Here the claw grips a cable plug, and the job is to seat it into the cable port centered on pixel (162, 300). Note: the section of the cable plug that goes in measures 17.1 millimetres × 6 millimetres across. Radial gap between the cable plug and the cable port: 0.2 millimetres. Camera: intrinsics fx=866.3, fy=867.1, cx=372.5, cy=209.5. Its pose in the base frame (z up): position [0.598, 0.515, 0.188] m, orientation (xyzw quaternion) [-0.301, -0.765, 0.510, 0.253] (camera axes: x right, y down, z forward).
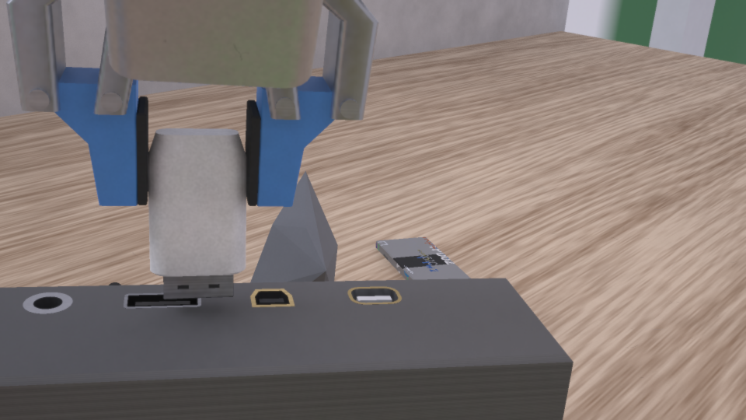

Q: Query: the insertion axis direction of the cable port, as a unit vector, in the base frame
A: [0.00, 0.00, -1.00]
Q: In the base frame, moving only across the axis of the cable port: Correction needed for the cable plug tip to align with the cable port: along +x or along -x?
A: +x
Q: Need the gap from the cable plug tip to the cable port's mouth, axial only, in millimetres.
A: 3.8 mm
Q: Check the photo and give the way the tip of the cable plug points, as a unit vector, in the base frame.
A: [0.04, 0.09, -1.00]
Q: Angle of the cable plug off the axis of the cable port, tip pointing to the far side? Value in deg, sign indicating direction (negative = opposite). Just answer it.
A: -5
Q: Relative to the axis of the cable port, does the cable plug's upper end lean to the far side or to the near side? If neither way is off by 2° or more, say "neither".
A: far side
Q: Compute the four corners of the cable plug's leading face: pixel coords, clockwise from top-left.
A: (163, 290), (231, 288), (233, 297), (163, 299)
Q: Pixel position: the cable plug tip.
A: (198, 294)
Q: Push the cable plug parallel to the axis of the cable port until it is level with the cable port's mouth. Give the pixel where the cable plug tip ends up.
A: (198, 307)
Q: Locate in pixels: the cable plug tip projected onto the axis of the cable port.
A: (162, 286)
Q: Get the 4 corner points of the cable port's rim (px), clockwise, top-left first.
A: (128, 295), (197, 293), (198, 305), (126, 307)
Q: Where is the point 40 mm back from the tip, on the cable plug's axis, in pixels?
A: (197, 138)
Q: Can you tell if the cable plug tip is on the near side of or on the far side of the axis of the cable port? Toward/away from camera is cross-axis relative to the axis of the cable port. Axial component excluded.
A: near side
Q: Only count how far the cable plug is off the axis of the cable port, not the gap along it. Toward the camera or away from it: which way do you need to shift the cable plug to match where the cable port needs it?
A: Away
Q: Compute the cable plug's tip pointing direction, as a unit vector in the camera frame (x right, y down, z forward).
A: [-0.05, 0.96, 0.27]
